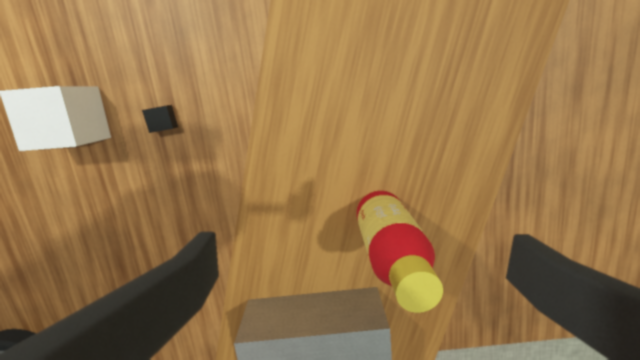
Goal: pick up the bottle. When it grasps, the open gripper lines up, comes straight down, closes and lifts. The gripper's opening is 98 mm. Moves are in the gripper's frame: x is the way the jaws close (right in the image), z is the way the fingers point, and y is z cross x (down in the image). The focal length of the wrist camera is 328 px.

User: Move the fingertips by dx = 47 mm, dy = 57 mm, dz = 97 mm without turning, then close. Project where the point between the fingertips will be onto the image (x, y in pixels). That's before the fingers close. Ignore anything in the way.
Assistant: [409, 261]

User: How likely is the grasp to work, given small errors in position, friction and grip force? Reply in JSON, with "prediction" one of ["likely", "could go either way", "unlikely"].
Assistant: {"prediction": "likely"}
